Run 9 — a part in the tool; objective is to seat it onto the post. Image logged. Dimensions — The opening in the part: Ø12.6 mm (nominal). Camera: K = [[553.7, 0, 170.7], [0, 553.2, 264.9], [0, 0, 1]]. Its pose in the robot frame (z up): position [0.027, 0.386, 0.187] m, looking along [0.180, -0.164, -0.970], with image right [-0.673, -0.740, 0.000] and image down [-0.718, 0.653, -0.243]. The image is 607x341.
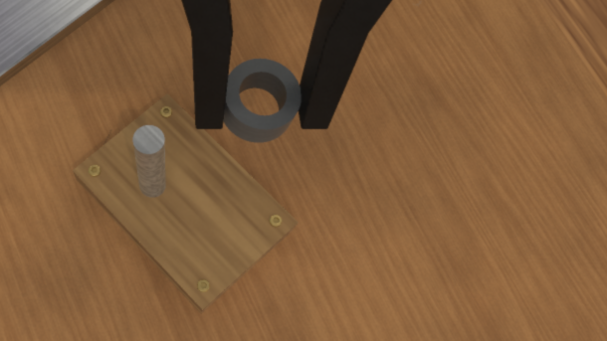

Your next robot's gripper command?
Tilt the part's rear end 4 degrees left, pivoting on its leading end. Shift the part 29 mm left and 9 mm toward the camera. Then slide it straight on.
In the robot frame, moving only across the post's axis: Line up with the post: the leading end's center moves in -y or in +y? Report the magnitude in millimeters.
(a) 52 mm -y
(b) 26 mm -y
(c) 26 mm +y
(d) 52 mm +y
c
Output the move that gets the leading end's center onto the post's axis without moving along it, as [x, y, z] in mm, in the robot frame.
[15.6, 26.2, 0.0]
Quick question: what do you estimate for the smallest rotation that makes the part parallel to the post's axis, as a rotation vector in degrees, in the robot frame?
[-2, 4, 0]
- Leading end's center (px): (256, 108)
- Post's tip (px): (148, 139)
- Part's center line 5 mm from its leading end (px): (260, 99)
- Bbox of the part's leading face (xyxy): [219, 75, 292, 143]
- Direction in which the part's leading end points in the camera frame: [-0.07, 0.21, 0.97]
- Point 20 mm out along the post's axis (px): (145, 102)
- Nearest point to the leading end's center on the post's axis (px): (147, 128)
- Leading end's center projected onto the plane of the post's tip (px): (253, 120)
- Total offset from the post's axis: 30 mm
